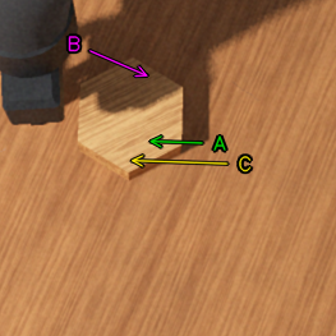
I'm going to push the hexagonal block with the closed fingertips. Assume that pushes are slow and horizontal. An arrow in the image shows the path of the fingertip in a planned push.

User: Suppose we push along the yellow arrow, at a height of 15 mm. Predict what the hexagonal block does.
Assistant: It slides, and turns clockwise by about 30° (seen from above).

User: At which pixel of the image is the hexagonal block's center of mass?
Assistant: (130, 119)

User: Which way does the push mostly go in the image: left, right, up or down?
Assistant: left
